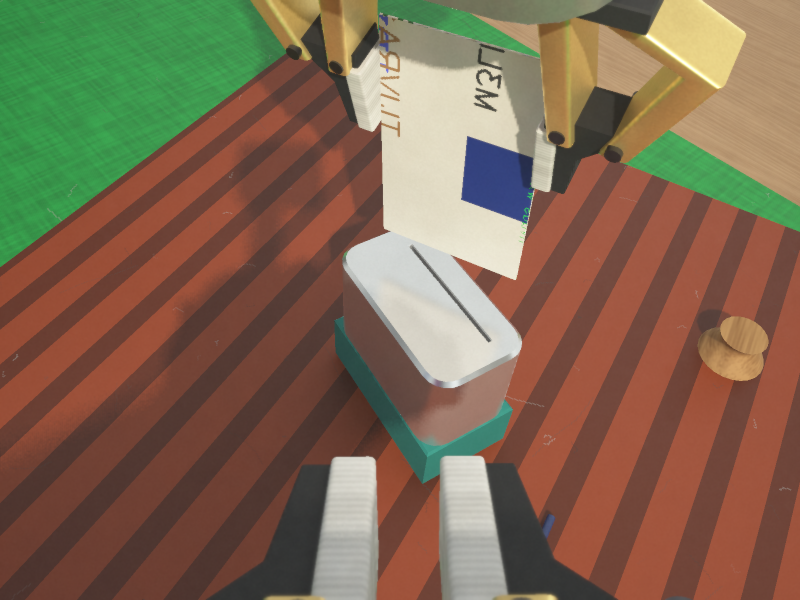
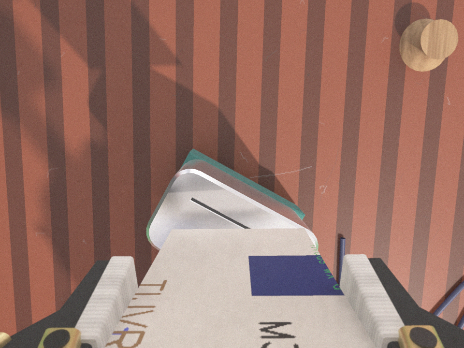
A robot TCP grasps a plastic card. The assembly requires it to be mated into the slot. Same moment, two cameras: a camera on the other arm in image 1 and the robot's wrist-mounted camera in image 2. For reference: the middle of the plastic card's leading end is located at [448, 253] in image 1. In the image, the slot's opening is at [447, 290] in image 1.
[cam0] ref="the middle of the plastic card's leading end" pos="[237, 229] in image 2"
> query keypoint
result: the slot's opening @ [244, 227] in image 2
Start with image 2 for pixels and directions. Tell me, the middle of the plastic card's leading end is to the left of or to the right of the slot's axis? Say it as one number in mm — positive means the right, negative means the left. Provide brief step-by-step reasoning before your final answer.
Tip at [237, 229], slot at [244, 227]
Gap along the axis ≈ 15.6 mm
Pushed straight in, it lands at [236, 219]
Its miss has a component of 6.3 px to the left
Scale that way ≈ 2.21 px/mm
Offset = 6.3 / 2.21 = 2.9 mm
Answer: -2.9
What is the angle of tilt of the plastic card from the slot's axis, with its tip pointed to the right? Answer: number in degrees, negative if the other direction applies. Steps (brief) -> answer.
Tip at [237, 229]
50 mm back along its center line: [238, 289]
If it were straight, that would be at [246, 285]
The difference has a component of 8.7 px to the left
At about 3.73 px/mm, that's 8.7 / 3.73 = 2.3 mm
Its back end leans asin(2.3 / 50) = 3° that way, so its tip points to the right
Answer: 3
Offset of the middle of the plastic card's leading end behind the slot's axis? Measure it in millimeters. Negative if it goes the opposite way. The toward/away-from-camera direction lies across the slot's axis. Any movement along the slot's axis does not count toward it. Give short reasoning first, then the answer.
Image 2: tip at [237, 229], slot at [244, 227]
Image 1: tip at [448, 253], slot at [447, 290]
Let g be the gap along the axis, d the offset away from image 2's camera, and s the offset to the right in image 2
s ≈ -2.9 mm
In image 2 it looks 0.5 mm out along the axis: 0.29 g + 0.96 d + 0.03 s = 0.5
In image 1 it looks 13.6 mm out along the axis: 0.65 g - 0.75 d - 0.12 s = 13.6
Solving: g = 15.6 mm, d = -4.1 mm
Answer: -4.1
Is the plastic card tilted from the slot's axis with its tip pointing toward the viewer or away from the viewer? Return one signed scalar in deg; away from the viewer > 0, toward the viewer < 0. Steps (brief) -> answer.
Tip at [237, 229]
50 mm back along its center line: [238, 289]
If it were straight, that would be at [246, 285]
The difference has a component of 2.4 px away from the viewer
At about 3.51 px/mm, that's 2.4 / 3.51 = 0.7 mm
Its back end leans asin(0.7 / 50) = 1° that way, so its tip points toward the viewer
Answer: -1
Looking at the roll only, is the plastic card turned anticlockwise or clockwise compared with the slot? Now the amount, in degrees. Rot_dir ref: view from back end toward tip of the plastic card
anticlockwise, 30°
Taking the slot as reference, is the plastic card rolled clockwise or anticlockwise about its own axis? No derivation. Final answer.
anticlockwise
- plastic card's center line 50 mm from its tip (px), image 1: [457, 144]
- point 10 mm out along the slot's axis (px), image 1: [450, 273]
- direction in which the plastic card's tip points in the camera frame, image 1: [0.00, 0.63, 0.78]
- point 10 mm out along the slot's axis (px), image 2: [245, 233]
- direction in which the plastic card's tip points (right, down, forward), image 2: [0.01, -0.17, 0.99]
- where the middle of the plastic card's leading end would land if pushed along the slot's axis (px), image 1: [443, 280]
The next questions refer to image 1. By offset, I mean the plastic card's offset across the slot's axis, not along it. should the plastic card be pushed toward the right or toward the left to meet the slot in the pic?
toward the right
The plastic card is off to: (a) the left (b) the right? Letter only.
a
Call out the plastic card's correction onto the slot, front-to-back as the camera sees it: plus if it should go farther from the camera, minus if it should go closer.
-4.6 mm
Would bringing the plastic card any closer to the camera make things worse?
No
